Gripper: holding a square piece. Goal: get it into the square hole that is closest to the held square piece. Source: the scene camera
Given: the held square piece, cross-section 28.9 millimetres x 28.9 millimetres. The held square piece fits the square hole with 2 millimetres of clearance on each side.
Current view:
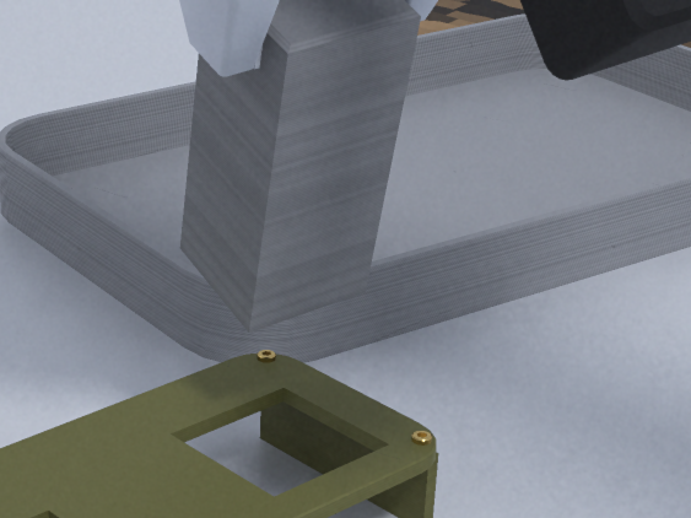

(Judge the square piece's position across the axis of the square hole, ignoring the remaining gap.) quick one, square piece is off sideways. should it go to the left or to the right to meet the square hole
to the right

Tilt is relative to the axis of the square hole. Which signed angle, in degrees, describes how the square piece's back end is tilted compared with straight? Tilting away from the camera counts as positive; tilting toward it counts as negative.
-17.2°

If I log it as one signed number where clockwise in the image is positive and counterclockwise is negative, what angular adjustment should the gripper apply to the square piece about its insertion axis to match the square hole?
-9.5°

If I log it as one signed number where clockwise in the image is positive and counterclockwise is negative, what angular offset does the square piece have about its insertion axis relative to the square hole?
9.5°

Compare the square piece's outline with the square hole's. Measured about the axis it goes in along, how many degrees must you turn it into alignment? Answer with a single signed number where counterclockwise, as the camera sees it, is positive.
+9.5 degrees

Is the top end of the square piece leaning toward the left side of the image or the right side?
Right side

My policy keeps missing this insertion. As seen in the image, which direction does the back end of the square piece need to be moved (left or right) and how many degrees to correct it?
Left, 5.0 degrees

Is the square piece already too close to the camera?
No

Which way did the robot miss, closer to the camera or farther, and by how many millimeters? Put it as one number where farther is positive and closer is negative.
+19.4 mm

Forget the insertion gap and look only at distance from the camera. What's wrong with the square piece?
Too far from the camera.
